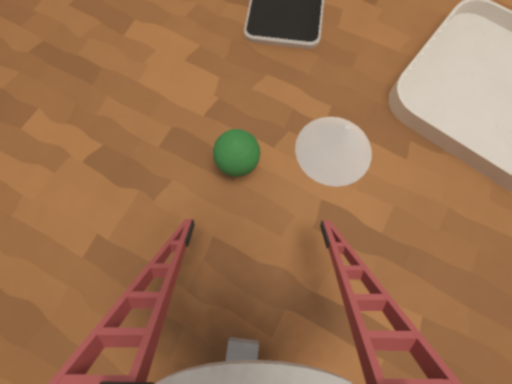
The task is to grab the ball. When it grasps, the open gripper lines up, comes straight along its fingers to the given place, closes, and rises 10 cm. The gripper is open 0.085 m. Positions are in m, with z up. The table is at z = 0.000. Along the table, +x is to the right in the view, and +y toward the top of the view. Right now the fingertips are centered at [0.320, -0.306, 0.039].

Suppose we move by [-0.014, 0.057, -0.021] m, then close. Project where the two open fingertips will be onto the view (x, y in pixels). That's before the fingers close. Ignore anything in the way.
[188, 157] and [292, 158]

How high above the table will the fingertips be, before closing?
0.018 m

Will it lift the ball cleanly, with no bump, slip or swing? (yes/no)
yes

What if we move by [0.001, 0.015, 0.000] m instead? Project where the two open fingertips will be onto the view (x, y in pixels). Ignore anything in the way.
[197, 201] and [321, 202]

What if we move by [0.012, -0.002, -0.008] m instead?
[213, 227] and [335, 228]

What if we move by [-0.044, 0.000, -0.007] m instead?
[134, 223] and [255, 225]

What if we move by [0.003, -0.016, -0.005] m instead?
[198, 246] and [324, 247]

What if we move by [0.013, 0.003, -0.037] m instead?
[221, 226] and [326, 227]

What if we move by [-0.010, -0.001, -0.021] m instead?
[187, 228] and [300, 229]
